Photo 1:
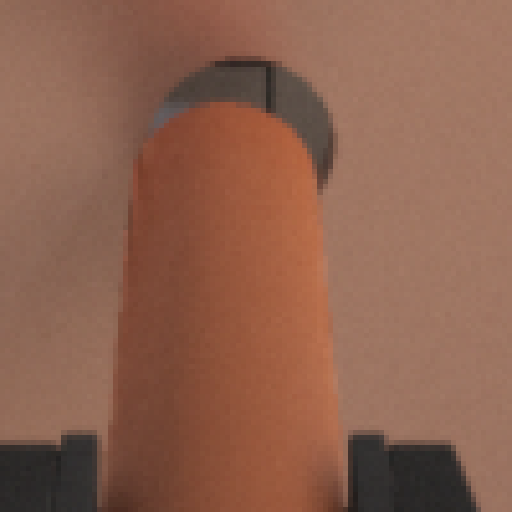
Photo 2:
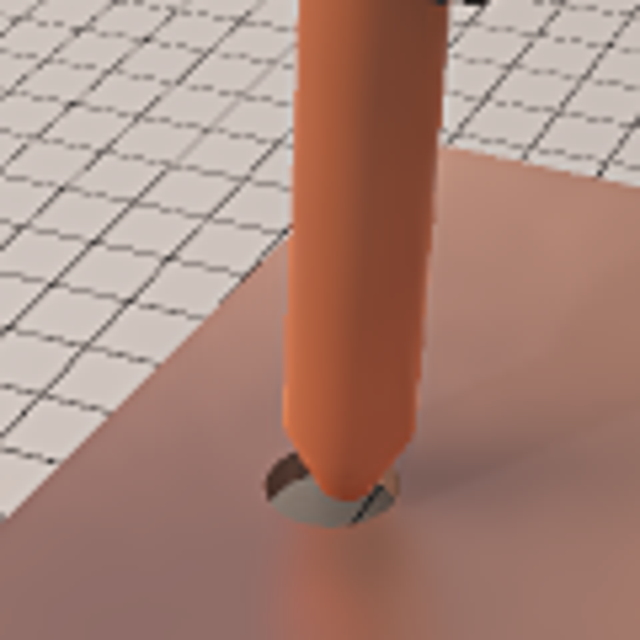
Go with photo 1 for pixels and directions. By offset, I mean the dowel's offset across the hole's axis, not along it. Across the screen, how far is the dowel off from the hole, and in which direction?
1 mm to the left

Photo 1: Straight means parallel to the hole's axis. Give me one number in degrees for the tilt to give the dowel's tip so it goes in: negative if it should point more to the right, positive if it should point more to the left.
+4°

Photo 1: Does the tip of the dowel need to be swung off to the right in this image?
No.

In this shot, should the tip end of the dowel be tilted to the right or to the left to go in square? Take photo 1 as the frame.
It should be tilted to the left.
